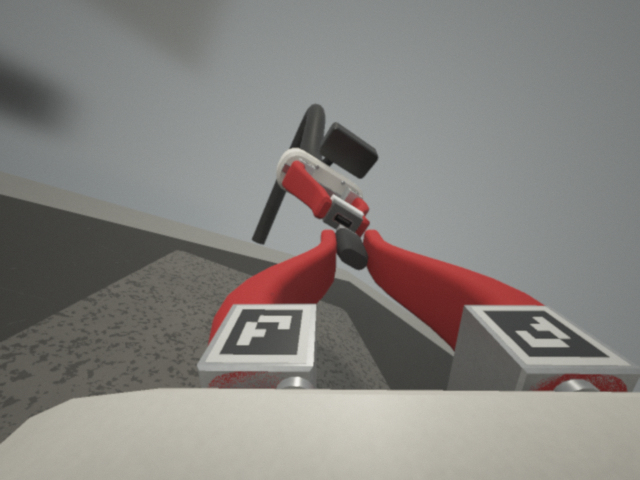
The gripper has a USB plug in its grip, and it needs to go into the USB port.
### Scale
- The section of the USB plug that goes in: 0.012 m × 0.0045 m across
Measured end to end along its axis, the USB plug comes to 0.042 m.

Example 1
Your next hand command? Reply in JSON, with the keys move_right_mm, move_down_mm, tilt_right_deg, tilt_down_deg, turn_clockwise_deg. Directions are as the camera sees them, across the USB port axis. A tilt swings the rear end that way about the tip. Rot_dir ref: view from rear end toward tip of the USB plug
{"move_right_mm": 0.0, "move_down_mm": 0.0, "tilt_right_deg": 0, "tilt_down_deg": 0, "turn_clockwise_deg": 0}
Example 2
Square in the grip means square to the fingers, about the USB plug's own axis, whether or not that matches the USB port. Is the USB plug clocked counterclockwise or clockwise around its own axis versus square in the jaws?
Clockwise
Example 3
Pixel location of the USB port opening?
(343, 221)
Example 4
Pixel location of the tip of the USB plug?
(346, 232)
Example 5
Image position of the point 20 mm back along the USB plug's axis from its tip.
(349, 243)
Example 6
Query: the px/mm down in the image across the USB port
1.4
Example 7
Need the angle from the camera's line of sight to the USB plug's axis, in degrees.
17
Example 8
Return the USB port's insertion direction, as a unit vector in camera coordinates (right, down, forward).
[0.02, -0.32, 0.95]
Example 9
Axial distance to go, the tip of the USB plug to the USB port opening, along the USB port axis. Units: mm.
Unclear when looking along the axis: roughly 11 to 30 mm. A look from the side would help.
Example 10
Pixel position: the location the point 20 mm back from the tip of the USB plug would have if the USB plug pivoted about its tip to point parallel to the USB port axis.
(349, 243)
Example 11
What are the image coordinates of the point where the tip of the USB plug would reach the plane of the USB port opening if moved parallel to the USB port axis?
(343, 221)
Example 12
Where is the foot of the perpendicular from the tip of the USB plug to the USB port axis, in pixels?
(346, 232)
